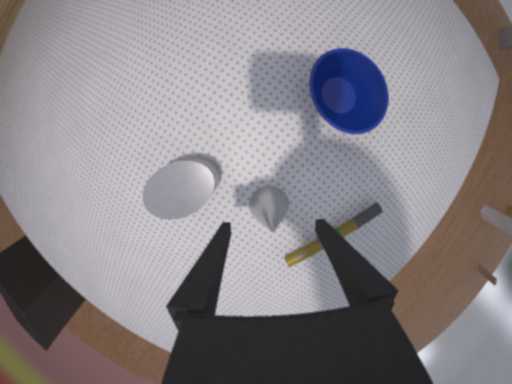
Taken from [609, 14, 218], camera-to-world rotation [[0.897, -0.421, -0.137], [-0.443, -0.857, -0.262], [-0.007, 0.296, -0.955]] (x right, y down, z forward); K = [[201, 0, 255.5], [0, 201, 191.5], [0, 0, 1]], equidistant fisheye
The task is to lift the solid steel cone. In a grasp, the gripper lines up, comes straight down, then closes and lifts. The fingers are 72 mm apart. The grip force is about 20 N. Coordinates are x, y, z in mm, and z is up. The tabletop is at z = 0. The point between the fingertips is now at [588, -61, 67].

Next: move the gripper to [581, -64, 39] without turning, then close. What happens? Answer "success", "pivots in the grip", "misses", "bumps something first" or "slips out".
success

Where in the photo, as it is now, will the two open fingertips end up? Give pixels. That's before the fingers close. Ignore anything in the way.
[229, 219] and [302, 216]

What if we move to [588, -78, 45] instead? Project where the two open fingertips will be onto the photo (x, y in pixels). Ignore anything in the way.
[242, 231] and [314, 228]

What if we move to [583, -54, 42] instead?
[226, 211] and [301, 208]
